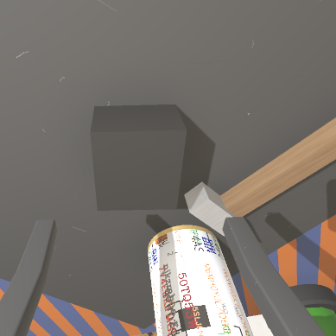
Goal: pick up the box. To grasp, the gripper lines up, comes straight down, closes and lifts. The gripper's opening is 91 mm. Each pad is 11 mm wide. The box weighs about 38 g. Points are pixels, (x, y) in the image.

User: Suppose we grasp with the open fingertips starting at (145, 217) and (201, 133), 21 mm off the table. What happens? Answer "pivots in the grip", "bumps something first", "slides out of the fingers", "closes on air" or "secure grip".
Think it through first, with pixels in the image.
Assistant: Way in: clear.
The fingers overlap it by 15 mm from their tips.
They meet a corner or a slope.
That's too steep for friction to hold.
Answer: slides out of the fingers
